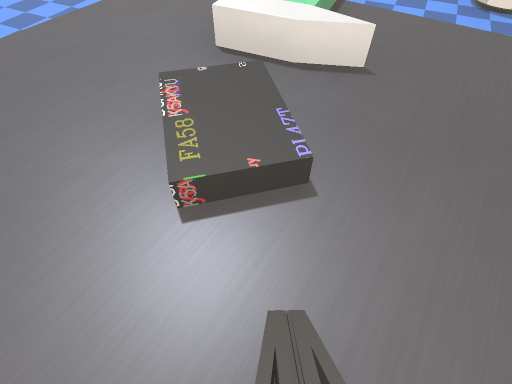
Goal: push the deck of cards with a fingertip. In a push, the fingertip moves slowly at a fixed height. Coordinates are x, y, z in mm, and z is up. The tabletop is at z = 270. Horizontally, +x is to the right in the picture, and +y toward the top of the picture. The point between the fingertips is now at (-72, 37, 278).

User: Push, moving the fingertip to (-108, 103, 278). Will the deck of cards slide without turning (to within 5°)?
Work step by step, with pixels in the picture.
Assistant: The push goes from (285, 323) to (196, 165).
In the picture, it goes mostly up.
The center of mass is at (226, 122).
The push's line passes left of the center of mass.
Pushing up, left of the center of mass, turns it clockwise.
Answer: No
